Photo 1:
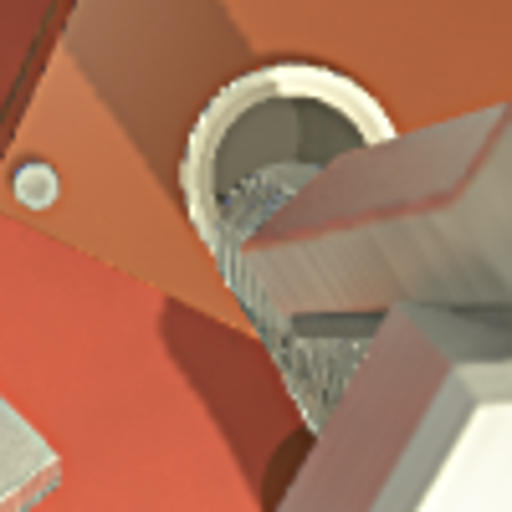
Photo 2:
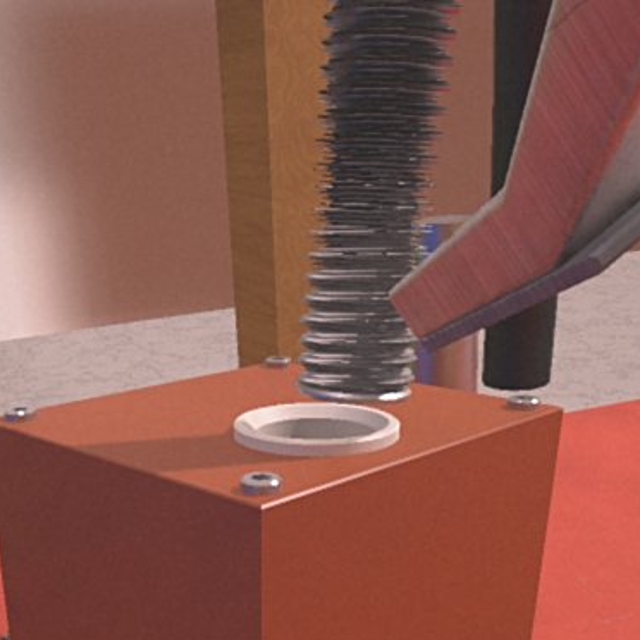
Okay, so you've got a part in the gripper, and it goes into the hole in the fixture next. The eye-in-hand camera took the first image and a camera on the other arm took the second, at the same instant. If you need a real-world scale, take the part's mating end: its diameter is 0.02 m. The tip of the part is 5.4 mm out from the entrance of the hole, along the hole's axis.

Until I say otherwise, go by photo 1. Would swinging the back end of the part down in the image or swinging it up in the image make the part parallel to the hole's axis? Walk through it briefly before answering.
Tip at (288, 237)
50 mm back along its center line: (385, 351)
If it were straight, that would be at (368, 324)
The difference has a component of 26.5 px down in the image
At about 10.39 px/mm, that's 26.5 / 10.39 = 2.6 mm
Its back end leans asin(2.6 / 50) = 3° that way, so its tip points up in the image
Answer: up
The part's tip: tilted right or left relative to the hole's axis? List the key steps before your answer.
Tip at (288, 237)
50 mm back along its center line: (385, 351)
If it were straight, that would be at (368, 324)
The difference has a component of 19.6 px right
At about 10.12 px/mm, that's 19.6 / 10.12 = 1.9 mm
Its back end leans asin(1.9 / 50) = 2° that way, so its tip points left
Answer: left
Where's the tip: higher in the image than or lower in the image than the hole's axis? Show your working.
Tip at (288, 237), hole at (296, 179)
Gap along the axis ≈ 5.4 mm
Pushed straight in, it lands at (282, 231)
Its miss has a component of 52.8 px down in the image
Scale that way ≈ 7.79 px/mm
Offset = 52.8 / 7.79 = 6.8 mm
Answer: lower
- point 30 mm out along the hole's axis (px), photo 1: (339, 214)
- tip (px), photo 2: (352, 393)
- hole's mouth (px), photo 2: (315, 420)
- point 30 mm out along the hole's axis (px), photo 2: (320, 235)
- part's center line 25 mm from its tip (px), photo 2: (368, 233)
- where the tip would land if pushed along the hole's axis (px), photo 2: (351, 425)
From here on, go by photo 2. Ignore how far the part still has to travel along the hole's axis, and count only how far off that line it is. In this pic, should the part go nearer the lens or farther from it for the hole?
Farther
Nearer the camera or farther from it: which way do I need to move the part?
Farther from it.
